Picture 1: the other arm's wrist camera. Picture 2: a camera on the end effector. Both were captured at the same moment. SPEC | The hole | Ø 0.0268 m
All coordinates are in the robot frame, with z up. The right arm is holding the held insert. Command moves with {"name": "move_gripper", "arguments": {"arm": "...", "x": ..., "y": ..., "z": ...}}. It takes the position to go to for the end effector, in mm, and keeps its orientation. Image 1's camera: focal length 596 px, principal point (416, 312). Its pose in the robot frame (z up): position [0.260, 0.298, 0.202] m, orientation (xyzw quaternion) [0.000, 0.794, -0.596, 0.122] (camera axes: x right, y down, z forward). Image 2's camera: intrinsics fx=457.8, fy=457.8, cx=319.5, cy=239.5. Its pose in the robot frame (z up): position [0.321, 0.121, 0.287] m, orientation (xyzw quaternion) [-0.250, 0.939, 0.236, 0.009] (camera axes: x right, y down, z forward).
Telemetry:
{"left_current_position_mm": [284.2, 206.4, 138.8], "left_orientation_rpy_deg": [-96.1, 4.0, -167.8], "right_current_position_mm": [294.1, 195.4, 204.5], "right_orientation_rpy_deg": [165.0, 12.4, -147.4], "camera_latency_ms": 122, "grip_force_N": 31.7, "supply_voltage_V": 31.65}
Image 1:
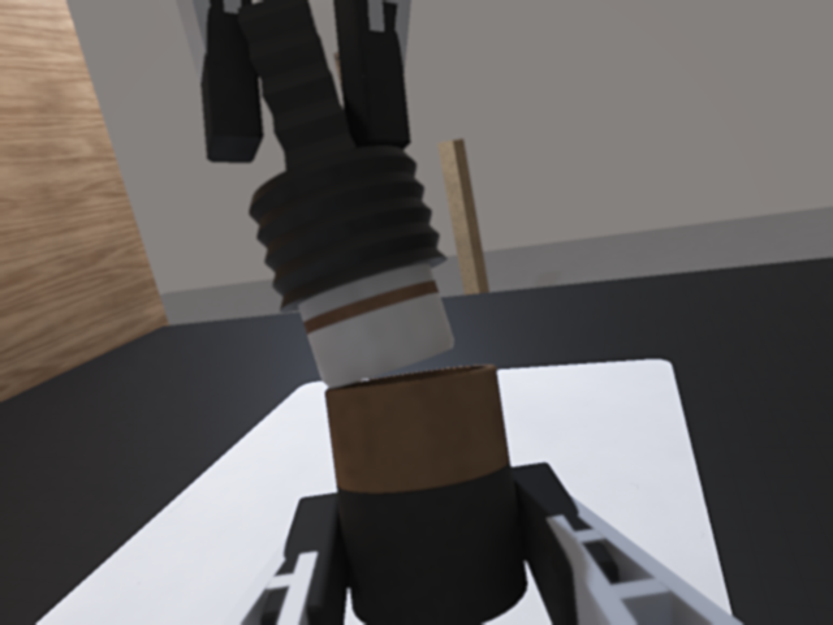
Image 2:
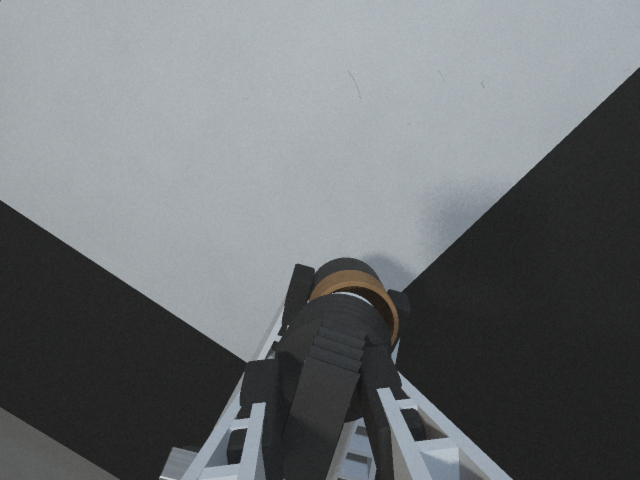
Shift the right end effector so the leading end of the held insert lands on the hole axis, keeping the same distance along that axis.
{"name": "move_gripper", "arguments": {"arm": "right", "x": 291.2, "y": 194.4, "z": 204.2}}
